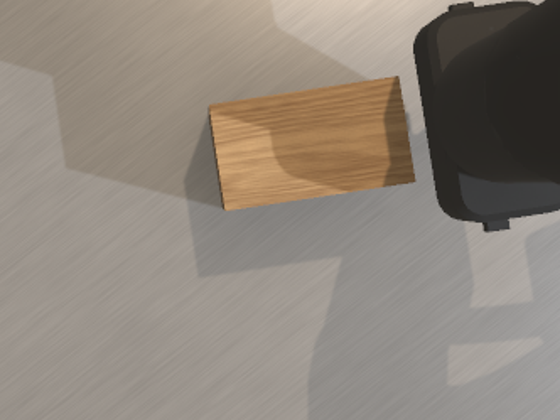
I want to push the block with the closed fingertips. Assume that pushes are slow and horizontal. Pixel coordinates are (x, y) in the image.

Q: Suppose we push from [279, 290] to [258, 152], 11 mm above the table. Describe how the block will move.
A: It slides, and turns clockwise by about 45° (seen from above).

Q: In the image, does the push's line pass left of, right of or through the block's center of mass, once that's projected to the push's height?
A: Left of it

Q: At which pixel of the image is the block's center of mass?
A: [305, 146]

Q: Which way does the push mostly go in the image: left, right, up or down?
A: up
